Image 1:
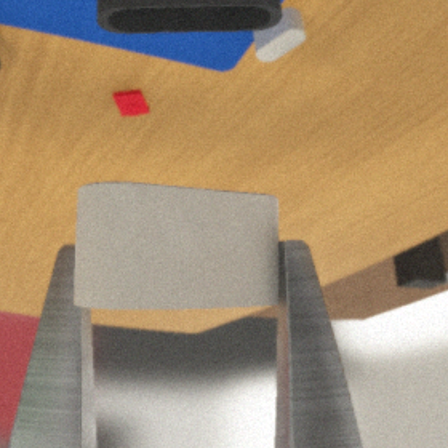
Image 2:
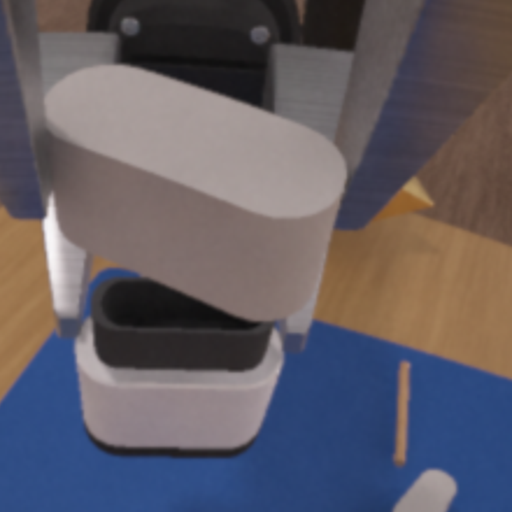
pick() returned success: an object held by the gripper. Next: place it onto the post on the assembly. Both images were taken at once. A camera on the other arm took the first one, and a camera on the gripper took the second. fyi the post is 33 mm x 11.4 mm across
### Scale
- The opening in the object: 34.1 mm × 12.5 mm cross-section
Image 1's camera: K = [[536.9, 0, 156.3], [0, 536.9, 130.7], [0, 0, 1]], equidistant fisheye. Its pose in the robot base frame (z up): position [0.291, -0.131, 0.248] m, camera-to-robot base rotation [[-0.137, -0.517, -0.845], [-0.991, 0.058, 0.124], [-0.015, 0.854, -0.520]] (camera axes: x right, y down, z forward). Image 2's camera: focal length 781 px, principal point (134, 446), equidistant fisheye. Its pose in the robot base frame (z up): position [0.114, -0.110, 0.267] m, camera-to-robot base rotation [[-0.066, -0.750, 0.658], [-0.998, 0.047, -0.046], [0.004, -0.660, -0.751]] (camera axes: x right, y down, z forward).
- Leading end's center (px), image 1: (182, 194)
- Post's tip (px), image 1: (189, 19)
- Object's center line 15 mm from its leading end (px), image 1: (181, 278)
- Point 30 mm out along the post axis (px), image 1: (194, 189)
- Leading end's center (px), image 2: (184, 240)
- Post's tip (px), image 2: (184, 304)
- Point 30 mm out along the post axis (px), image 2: (196, 190)
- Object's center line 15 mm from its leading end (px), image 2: (188, 161)
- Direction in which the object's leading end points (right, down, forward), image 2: [0.02, 0.43, 0.90]
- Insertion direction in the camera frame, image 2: [0.00, 0.39, 0.92]
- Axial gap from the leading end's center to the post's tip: 29.9 mm
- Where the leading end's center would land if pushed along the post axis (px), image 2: (174, 349)
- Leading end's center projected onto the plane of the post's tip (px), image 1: (179, 39)
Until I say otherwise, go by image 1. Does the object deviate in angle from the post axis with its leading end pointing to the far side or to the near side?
Far side
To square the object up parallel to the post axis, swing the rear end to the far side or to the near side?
Far side
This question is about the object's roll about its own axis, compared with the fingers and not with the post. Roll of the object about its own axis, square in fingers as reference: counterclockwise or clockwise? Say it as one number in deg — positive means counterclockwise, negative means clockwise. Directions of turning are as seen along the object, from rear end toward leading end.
-28.1
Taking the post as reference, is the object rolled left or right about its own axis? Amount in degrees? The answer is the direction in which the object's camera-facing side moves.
Right, 28.1 degrees
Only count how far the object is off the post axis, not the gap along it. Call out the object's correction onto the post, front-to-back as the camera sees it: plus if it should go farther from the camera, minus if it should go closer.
-9.2 mm
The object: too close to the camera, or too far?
Too far
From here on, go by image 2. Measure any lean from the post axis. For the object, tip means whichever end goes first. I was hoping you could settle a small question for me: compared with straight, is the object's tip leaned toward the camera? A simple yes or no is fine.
Yes
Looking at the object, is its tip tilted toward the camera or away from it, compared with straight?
toward
